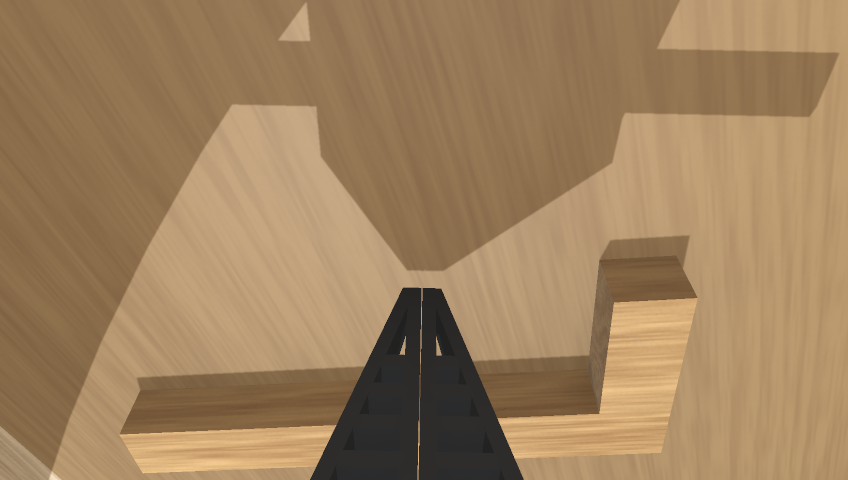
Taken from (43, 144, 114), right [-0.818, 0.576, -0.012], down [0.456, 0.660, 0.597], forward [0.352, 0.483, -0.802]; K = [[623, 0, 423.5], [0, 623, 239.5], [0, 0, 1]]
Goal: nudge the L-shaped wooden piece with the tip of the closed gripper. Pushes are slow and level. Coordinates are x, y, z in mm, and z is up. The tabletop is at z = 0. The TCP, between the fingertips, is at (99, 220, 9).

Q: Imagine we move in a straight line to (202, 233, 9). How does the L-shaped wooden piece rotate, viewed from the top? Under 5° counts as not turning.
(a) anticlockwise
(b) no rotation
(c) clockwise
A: a
